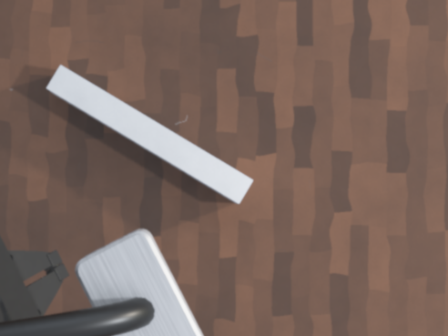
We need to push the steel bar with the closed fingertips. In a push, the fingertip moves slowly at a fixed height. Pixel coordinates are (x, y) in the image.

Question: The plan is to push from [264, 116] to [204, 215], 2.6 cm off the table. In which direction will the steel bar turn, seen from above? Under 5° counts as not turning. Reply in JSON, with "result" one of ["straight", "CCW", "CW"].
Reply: {"result": "CW"}
